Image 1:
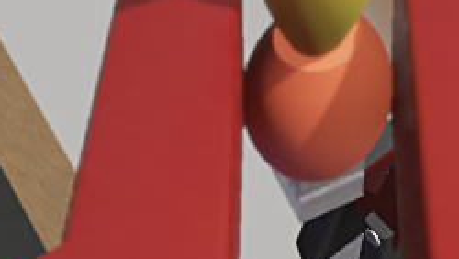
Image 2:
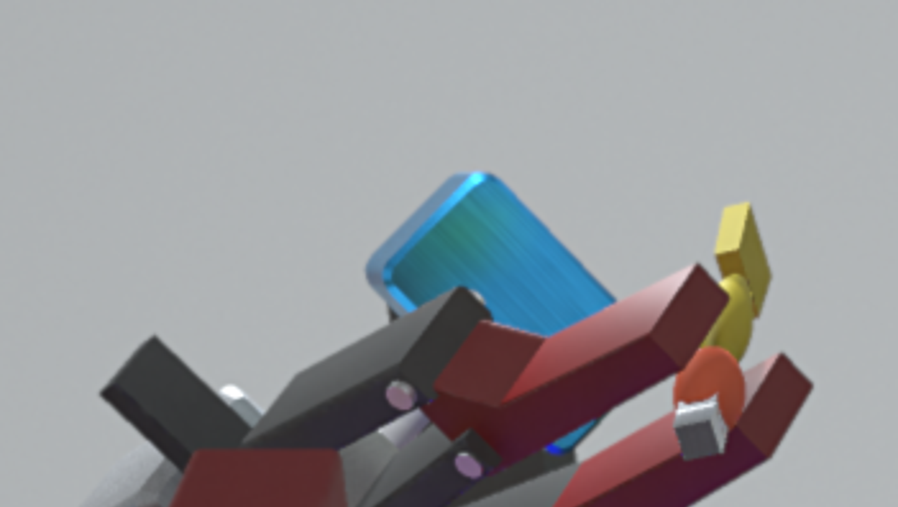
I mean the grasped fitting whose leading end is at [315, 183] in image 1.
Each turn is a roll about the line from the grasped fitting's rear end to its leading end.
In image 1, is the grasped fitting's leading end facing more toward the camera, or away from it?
away
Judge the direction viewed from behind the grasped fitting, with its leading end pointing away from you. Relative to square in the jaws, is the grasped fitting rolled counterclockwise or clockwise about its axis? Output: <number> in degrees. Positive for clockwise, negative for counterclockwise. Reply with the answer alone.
-26
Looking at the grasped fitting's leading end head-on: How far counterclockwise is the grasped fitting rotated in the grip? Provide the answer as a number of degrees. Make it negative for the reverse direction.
-26
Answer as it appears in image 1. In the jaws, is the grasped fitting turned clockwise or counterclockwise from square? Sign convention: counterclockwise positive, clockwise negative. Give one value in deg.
26
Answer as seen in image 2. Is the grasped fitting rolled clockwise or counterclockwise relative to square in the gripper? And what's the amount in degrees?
clockwise, 26 degrees
